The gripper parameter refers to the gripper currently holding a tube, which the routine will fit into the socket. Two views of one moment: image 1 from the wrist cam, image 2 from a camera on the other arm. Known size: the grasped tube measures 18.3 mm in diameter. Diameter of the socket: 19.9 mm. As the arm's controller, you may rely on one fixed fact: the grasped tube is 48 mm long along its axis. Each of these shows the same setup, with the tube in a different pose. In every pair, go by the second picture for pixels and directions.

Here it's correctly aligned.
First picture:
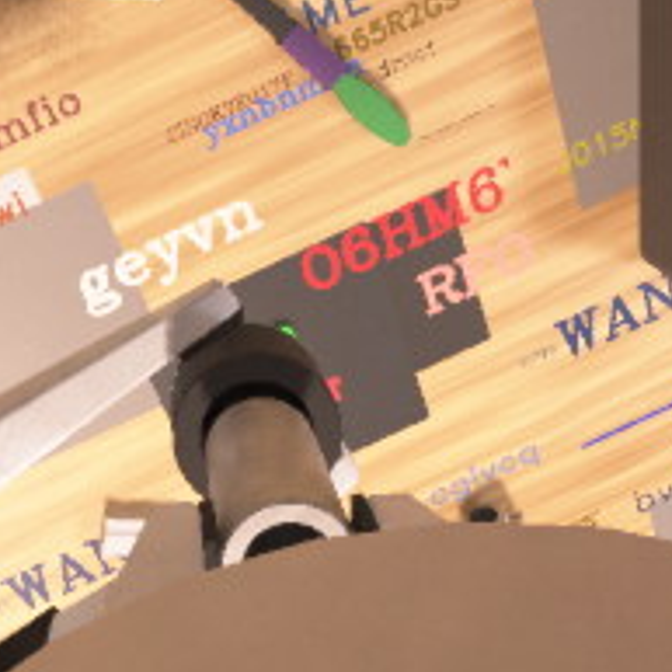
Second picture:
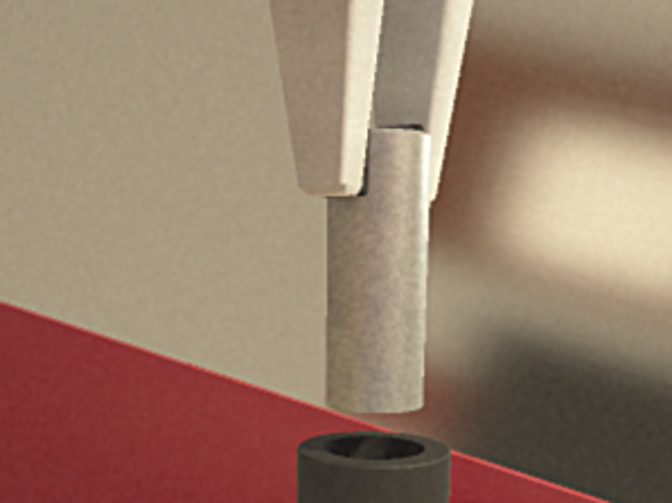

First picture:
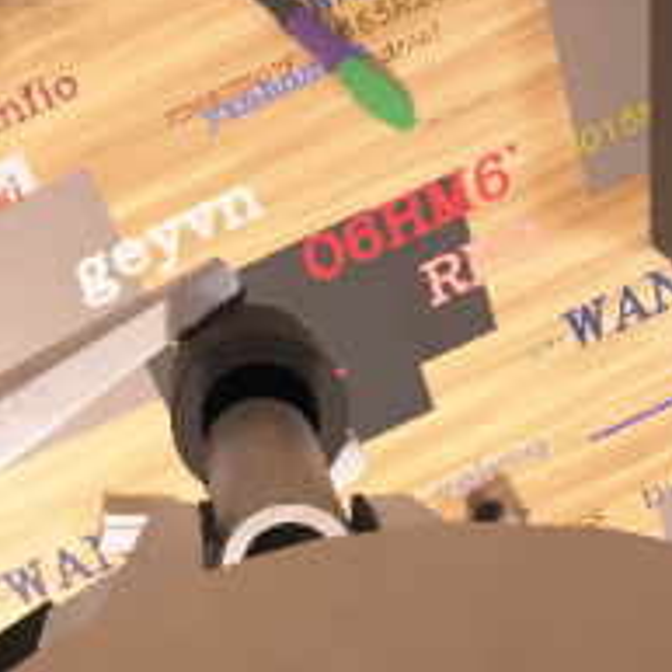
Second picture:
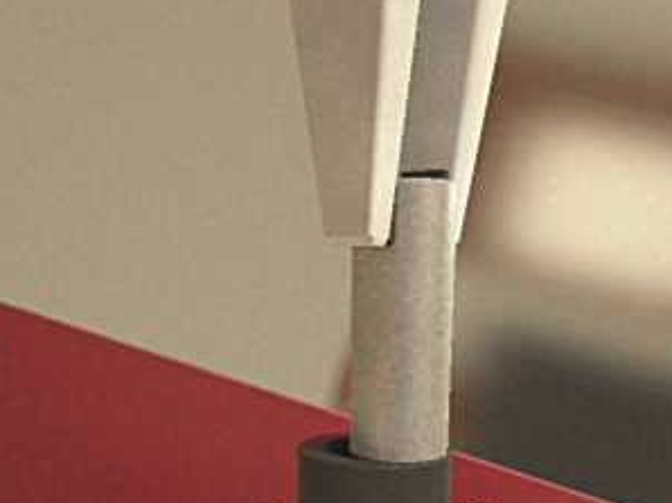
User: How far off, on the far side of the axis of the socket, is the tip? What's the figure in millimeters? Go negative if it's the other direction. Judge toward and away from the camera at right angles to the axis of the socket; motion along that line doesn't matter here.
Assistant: -2.5

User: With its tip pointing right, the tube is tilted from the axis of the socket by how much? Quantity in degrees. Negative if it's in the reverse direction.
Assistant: 0.0

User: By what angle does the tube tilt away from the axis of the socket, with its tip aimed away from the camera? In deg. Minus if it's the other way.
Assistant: 0.0
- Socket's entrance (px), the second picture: (372, 447)
